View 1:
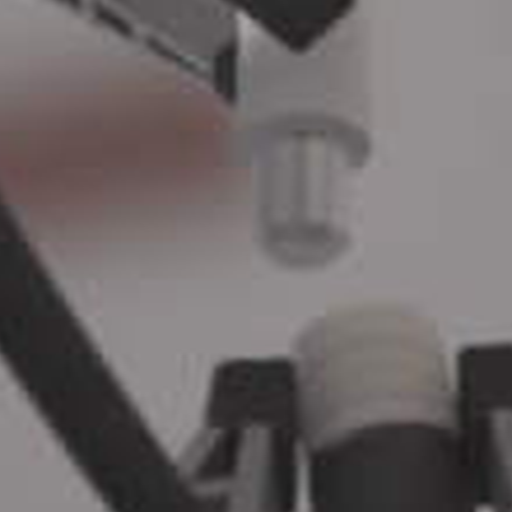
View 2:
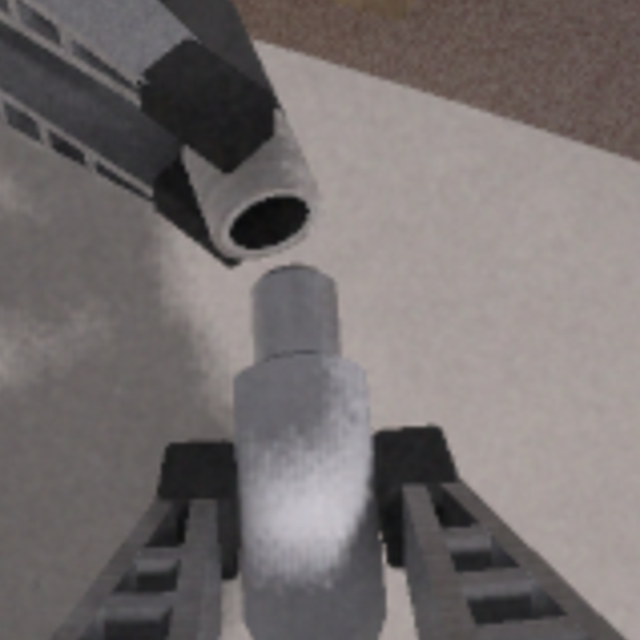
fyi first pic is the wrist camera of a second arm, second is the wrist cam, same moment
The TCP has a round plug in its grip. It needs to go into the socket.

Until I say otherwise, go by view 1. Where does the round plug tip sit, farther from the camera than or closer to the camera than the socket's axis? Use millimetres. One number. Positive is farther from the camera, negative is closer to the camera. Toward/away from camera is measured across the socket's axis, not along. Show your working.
View 1: tip at (300,255), socket at (367,349)
View 2: tip at (292,278), socket at (269,222)
Let g be the gap along the axis, d the offset away from view 1's camera, and s the offset to the right in view 1
s ≈ -5.7 mm
In view 1 it looks 11.7 mm out along the axis: 0.8 g - 0.6 d - 0.01 s = 11.7
In view 2 it looks 0.0 mm across the axis (right is positive): 0.97 d - 0.24 s = 0.0
Solving: g = 13.5 mm, d = -1.4 mm
So: -1.4

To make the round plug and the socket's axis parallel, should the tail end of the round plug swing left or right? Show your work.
Tip at (300,255)
20 mm back along its center line: (303,105)
If it were straight, that would be at (285,134)
The difference has a component of 22.5 px right
At about 8.21 px/mm, that's 22.5 / 8.21 = 2.7 mm
Its tail end leans asin(2.7 / 20) = 8° that way, so its tip points left
So: Left

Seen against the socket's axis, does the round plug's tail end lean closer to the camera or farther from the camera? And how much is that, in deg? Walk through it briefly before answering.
Tip at (300,255)
20 mm back along its center line: (303,105)
If it were straight, that would be at (285,134)
The difference has a component of 30.9 px closer to the camera
At about 5.98 px/mm, that's 30.9 / 5.98 = 5.2 mm
Its tail end leans asin(5.2 / 20) = 15° that way, so its tip points farther from the camera
So: 15 degrees closer
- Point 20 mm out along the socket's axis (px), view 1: (345,214)
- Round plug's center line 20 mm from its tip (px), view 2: (302,426)
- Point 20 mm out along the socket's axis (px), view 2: (318,340)
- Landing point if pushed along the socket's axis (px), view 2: (260,199)
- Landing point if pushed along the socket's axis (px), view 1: (312,349)

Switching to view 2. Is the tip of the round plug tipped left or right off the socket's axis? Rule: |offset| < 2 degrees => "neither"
Right

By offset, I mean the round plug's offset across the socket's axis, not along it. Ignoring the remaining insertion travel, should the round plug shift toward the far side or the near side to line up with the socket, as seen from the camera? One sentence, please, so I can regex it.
It should shift toward the far side.

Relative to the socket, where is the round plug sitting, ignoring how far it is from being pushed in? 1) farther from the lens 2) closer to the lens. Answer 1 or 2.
2
